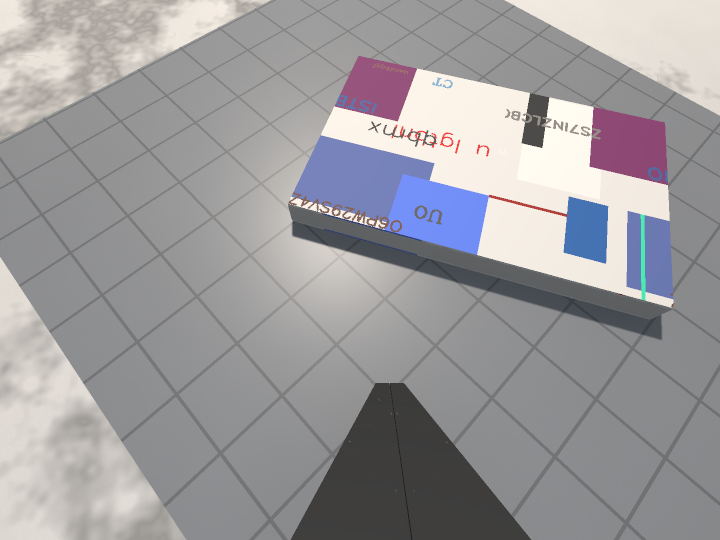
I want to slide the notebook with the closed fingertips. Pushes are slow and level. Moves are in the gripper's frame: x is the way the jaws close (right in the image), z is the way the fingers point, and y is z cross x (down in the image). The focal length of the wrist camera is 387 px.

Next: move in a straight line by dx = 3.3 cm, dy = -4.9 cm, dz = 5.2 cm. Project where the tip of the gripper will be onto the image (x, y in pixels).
[471, 202]

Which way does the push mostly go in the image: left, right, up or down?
up

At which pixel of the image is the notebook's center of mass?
[484, 170]

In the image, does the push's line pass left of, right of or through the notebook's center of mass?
Through it

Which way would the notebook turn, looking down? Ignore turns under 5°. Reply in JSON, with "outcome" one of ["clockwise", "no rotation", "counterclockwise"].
{"outcome": "no rotation"}

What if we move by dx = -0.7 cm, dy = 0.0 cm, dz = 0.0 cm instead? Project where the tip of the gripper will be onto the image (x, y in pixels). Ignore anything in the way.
[365, 397]
